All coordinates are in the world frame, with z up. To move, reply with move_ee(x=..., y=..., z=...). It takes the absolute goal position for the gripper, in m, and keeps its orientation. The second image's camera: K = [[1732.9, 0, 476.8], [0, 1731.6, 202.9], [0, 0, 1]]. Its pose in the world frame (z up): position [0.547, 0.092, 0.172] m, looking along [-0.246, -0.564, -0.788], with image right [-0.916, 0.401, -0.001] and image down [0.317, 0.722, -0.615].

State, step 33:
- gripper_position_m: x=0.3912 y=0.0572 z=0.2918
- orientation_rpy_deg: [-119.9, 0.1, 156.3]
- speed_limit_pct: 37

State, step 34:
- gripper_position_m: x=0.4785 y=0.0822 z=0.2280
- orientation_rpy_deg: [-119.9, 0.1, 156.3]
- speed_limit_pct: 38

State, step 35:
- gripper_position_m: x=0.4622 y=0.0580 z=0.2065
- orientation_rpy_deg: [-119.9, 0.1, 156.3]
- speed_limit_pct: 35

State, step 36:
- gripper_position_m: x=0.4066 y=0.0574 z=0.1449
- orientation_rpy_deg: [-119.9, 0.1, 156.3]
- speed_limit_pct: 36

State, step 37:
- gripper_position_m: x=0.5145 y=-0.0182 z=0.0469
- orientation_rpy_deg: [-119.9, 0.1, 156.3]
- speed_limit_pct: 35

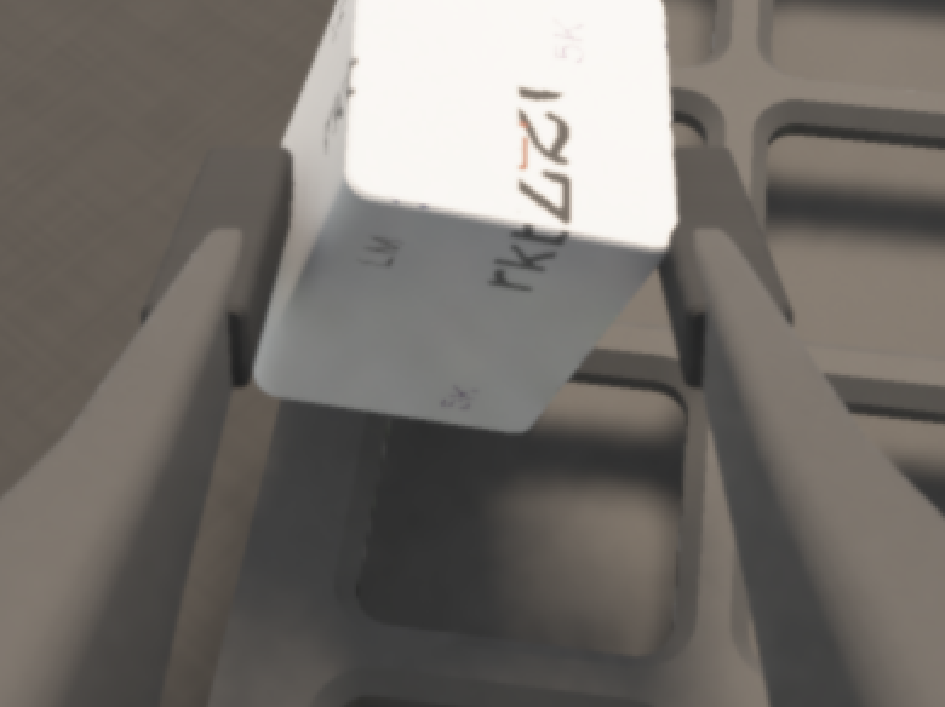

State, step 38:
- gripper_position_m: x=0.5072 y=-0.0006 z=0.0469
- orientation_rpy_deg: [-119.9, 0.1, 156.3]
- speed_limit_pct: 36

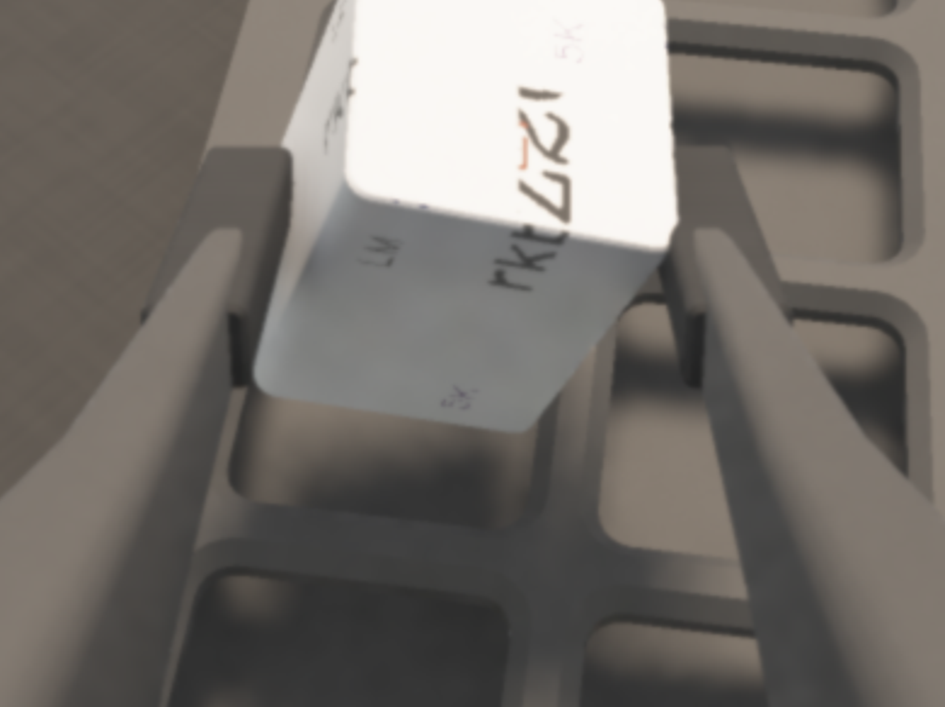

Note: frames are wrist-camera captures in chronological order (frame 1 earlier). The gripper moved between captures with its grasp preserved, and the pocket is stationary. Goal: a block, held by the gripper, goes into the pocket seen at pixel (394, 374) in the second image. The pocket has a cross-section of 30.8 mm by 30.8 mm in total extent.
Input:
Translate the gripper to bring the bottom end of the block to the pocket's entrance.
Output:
move_ee(x=0.5092, y=0.0014, z=0.0354)

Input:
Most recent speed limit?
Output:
36%

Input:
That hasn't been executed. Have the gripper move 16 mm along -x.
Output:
move_ee(x=0.4912, y=-0.0006, z=0.0469)
